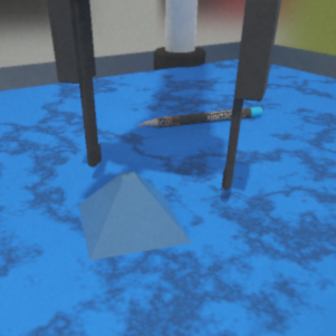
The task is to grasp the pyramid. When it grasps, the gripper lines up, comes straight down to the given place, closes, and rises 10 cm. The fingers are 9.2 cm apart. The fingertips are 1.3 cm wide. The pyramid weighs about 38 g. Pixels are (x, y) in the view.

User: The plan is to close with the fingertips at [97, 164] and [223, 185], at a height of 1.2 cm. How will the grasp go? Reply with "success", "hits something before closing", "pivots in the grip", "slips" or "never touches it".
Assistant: never touches it
